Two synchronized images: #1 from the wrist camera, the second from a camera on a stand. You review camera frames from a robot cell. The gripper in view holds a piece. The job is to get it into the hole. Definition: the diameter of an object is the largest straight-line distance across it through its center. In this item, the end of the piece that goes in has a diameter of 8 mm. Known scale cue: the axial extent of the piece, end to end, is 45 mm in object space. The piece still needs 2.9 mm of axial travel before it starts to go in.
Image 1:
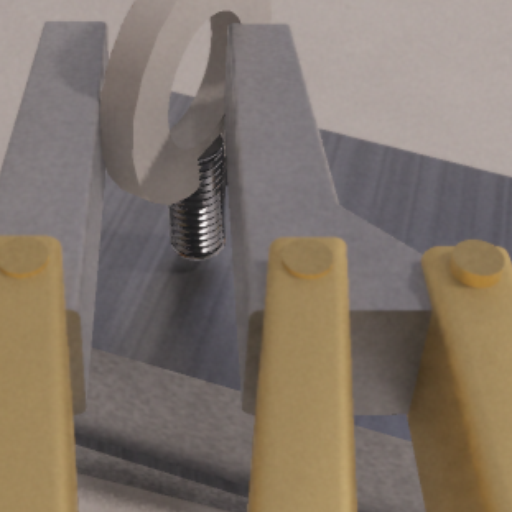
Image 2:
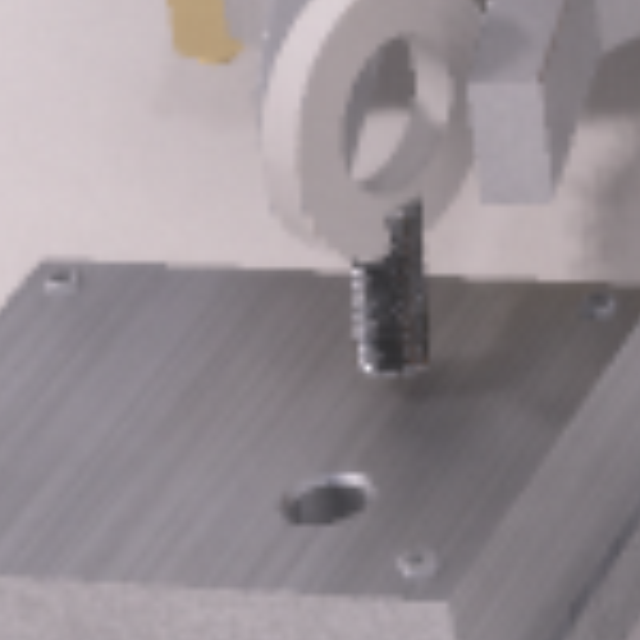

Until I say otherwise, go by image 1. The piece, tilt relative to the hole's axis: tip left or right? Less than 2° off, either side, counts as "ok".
Right
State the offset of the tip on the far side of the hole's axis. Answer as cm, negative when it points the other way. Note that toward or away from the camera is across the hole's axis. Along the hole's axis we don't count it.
-2.2
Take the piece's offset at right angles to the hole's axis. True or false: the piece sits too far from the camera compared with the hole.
False
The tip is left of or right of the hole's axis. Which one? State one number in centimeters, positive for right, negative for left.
-0.2
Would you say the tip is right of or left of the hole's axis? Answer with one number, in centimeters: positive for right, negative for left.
-0.2
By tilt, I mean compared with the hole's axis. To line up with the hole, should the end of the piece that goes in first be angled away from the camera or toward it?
toward
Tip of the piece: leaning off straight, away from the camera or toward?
Away
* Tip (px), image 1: [198, 241]
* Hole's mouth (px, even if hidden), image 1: [225, 166]
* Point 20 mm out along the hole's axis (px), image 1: [243, 59]
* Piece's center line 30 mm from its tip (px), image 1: [190, 71]
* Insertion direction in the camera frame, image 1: [-0.11, 0.81, 0.58]
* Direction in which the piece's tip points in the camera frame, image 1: [0.03, 0.75, 0.66]
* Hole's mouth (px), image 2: [326, 499]
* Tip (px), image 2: [393, 361]
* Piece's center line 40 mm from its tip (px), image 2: [373, 17]
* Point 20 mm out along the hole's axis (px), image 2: [285, 337]
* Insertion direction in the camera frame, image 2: [0.13, 0.86, 0.50]
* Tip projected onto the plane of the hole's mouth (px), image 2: [398, 383]
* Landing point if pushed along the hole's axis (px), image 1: [195, 256]
